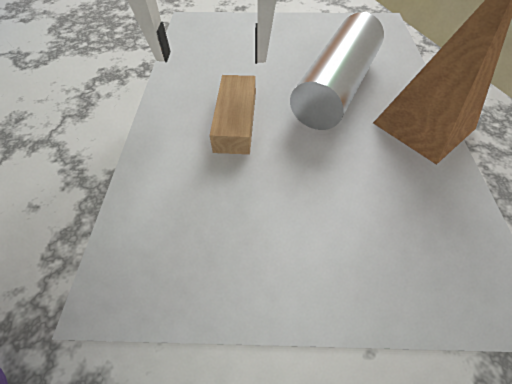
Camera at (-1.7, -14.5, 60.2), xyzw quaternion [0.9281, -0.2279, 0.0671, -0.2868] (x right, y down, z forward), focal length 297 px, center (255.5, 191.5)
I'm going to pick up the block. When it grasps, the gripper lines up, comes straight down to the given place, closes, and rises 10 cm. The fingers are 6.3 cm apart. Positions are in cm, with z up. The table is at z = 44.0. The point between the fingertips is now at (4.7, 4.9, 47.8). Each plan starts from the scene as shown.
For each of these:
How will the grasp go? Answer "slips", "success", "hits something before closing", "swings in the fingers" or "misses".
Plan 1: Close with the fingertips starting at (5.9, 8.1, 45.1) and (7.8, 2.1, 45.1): slips
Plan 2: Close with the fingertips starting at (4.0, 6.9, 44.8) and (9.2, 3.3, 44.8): success
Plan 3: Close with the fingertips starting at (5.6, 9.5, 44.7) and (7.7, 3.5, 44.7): hits something before closing
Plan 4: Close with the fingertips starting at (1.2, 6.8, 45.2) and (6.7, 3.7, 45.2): hits something before closing
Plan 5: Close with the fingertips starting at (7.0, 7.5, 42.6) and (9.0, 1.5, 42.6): hits something before closing
